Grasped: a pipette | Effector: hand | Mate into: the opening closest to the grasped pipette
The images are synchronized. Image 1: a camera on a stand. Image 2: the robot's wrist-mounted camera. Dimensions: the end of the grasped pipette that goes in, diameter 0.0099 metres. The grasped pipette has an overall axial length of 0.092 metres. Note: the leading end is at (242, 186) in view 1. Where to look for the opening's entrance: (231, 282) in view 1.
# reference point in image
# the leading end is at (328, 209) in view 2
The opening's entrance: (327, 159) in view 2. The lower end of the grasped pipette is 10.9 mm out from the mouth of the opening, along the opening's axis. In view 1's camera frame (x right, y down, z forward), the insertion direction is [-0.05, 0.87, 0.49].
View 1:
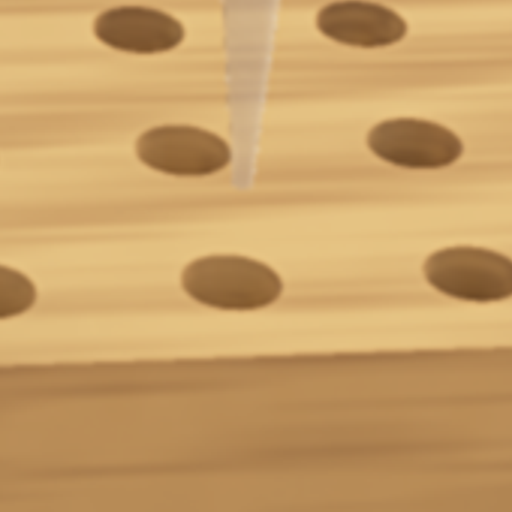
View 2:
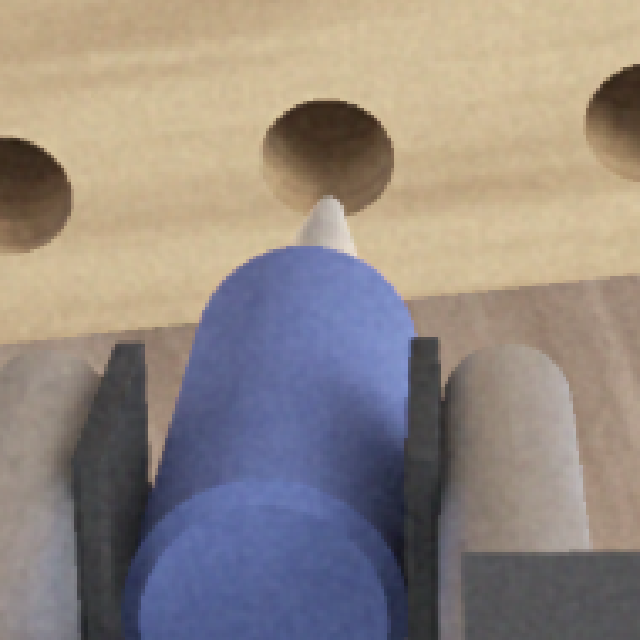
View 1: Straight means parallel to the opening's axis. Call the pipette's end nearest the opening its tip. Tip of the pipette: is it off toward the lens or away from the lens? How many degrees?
Toward the lens, 15.2°

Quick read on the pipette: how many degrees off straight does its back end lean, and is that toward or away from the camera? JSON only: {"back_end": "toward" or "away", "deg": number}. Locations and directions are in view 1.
{"back_end": "away", "deg": 15.2}

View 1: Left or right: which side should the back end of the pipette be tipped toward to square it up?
Right

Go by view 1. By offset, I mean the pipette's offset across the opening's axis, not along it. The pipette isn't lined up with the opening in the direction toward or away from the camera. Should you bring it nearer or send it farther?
Nearer
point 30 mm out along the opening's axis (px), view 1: (257, 32)
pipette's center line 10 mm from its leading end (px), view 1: (246, 92)
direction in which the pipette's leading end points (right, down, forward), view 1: [-0.03, 0.97, 0.24]
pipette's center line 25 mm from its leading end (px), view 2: (316, 289)
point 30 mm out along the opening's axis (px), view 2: (322, 353)
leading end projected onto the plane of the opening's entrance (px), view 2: (330, 143)
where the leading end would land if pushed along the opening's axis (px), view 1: (232, 274)

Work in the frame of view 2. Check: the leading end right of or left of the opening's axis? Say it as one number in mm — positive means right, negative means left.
0.2
